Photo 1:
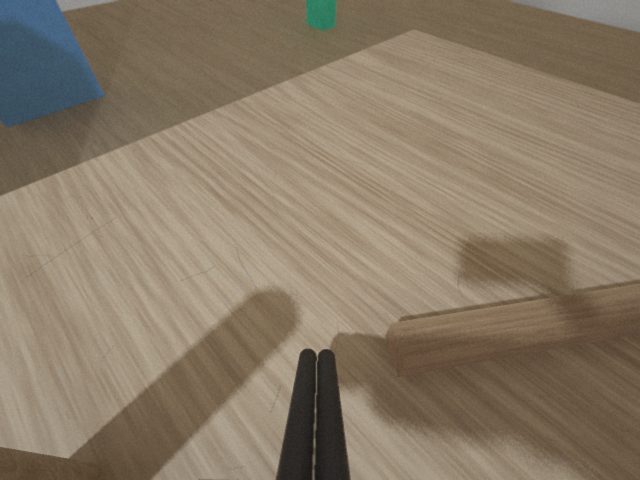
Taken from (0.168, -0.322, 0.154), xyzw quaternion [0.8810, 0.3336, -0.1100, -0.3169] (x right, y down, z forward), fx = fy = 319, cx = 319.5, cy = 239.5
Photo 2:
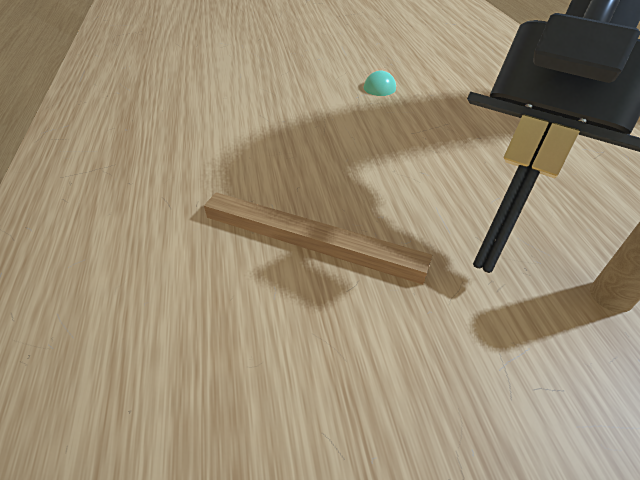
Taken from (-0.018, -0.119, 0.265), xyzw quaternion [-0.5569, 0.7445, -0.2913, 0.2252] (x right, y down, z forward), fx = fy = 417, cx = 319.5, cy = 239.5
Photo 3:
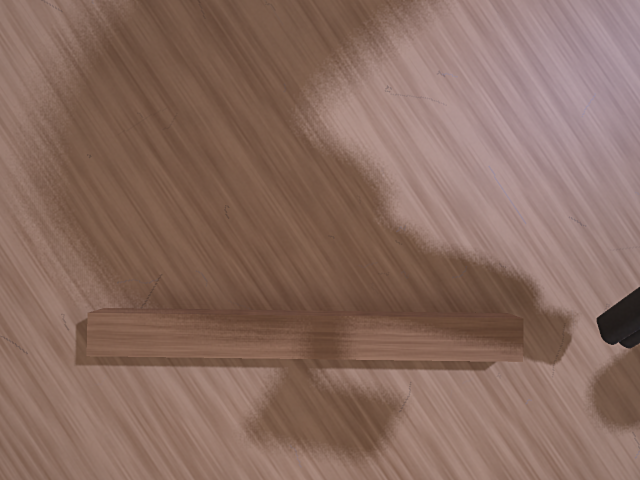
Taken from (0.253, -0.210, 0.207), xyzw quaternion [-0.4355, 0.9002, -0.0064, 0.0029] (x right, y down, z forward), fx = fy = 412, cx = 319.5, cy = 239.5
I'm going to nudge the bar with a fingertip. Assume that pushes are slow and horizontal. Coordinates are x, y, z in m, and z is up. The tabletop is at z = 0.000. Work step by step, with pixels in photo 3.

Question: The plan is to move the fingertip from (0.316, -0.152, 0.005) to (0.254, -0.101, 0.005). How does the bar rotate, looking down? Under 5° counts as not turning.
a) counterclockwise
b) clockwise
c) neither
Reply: Center of mass: (305, 333)
Path: (146, 217) to (142, 381)
Looking along the push, its line passes 0.079 m right of the center of mass.
Pushing on the right turns it counterclockwise.
Answer: a
